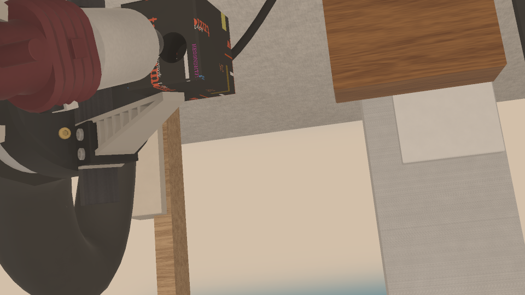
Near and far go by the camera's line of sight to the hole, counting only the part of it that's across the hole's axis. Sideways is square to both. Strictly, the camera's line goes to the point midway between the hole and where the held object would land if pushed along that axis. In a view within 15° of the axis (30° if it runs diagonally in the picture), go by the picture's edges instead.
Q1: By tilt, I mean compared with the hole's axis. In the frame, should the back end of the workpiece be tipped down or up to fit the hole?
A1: up

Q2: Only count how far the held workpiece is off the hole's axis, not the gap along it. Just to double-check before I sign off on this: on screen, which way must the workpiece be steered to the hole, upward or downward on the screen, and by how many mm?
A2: Upward, 2 mm

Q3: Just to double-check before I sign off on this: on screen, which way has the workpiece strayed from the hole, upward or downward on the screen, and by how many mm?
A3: Downward, 2 mm

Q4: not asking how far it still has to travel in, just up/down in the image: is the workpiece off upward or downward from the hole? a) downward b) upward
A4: a
